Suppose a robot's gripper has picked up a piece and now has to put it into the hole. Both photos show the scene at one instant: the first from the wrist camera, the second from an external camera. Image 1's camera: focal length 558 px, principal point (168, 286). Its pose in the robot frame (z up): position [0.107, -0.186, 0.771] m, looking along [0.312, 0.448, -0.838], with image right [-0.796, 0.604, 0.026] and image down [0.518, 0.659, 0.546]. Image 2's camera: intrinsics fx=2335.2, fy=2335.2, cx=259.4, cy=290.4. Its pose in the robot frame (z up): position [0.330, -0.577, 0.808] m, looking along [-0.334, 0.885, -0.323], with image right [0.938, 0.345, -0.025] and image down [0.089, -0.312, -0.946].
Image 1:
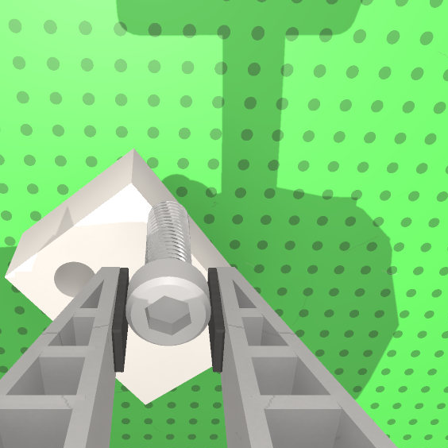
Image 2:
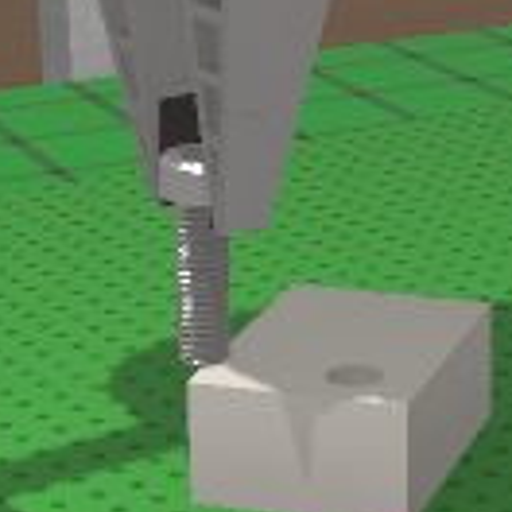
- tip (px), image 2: (204, 357)
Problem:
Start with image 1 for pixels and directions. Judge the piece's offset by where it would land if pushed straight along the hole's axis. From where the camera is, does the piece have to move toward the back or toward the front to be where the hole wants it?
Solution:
back
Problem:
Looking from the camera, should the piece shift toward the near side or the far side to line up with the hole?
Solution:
Far side
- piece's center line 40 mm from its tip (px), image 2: (201, 185)
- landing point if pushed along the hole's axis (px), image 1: (168, 217)
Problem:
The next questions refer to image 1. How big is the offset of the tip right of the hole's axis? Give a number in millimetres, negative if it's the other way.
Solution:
25.5
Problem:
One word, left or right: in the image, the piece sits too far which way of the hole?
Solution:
right
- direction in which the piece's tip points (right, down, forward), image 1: [0.00, -0.55, 0.84]
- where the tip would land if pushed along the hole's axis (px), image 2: (204, 358)
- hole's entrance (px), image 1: (75, 280)
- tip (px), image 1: (168, 218)
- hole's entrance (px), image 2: (354, 375)
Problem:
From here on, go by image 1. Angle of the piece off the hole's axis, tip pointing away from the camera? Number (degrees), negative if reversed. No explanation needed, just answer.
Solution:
0
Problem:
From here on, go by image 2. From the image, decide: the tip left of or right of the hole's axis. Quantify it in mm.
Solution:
left, 32.7 mm
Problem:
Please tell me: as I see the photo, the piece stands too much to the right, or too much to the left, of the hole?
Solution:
Too much to the left
